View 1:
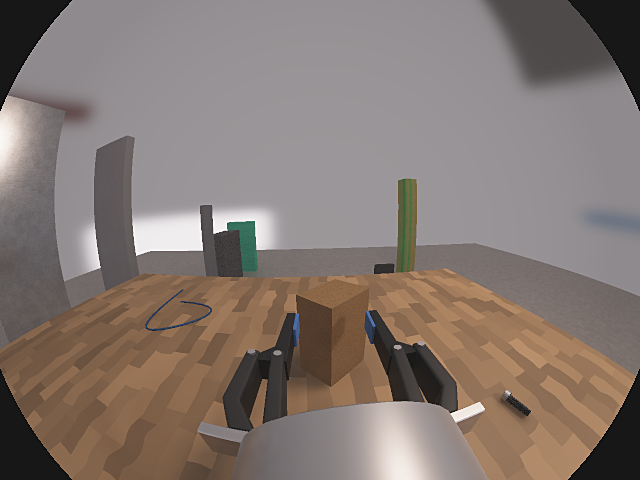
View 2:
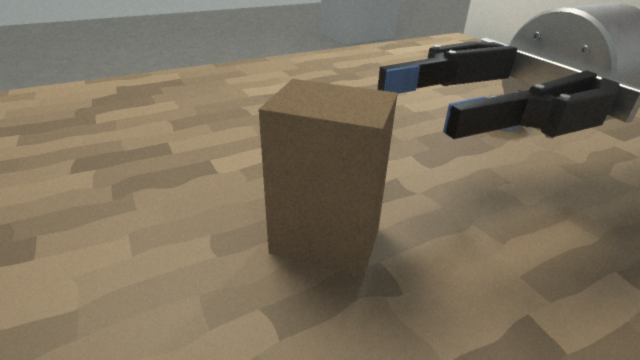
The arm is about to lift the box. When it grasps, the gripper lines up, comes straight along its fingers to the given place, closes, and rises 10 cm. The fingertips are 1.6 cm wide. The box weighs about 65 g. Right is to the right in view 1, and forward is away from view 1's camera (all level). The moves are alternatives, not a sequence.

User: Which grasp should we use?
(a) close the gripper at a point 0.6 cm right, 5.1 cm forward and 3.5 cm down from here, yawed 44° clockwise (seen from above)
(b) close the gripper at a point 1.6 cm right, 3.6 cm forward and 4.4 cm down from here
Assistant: (a)
